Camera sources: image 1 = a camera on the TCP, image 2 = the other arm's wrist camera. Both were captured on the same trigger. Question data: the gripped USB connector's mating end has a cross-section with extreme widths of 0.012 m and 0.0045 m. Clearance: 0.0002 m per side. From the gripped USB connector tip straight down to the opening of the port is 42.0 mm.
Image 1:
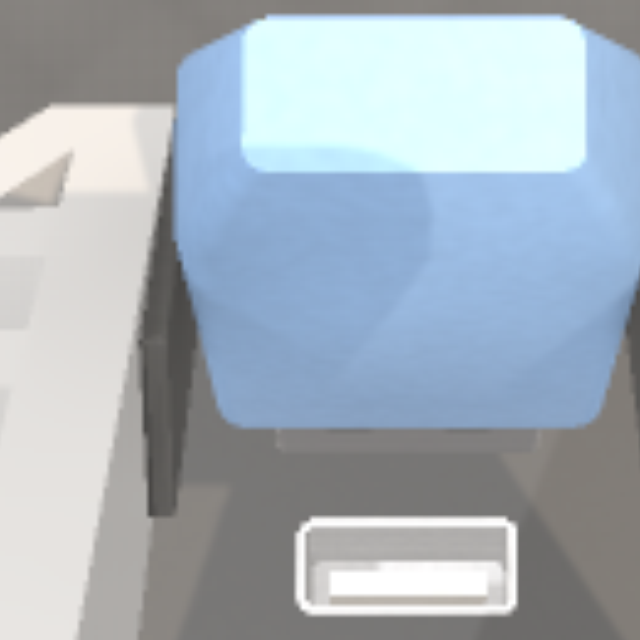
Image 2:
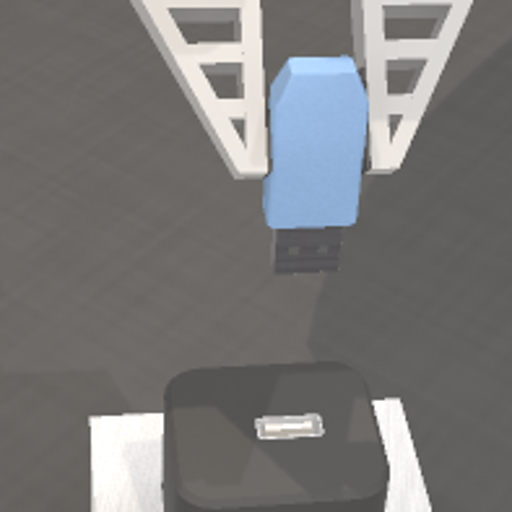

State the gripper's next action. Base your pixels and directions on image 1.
It's lined up and straight, so slide it straight in.

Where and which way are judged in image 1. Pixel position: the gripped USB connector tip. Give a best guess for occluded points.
[408, 406]

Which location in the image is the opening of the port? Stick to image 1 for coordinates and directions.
[407, 566]

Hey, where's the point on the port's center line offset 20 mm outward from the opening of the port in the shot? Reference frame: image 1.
[408, 500]

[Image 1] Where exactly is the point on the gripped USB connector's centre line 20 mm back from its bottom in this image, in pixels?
[410, 292]

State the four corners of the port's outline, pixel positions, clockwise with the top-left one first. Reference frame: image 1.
[306, 527], [509, 526], [510, 605], [305, 606]

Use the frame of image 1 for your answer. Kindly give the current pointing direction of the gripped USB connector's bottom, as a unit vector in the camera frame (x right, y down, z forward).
[0.00, 0.27, 0.96]

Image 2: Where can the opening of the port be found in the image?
[289, 426]

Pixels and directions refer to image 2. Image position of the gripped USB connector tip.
[304, 265]

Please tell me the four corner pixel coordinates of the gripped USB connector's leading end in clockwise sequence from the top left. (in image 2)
[270, 259], [334, 256], [338, 272], [274, 275]

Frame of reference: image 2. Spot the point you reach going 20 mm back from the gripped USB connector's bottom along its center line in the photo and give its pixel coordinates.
[312, 179]

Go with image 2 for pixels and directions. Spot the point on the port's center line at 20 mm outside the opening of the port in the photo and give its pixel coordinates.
[296, 353]

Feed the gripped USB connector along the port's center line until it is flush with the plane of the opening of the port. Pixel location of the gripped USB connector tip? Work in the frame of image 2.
[289, 426]

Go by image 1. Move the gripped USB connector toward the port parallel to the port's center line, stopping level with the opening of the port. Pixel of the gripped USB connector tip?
[407, 566]
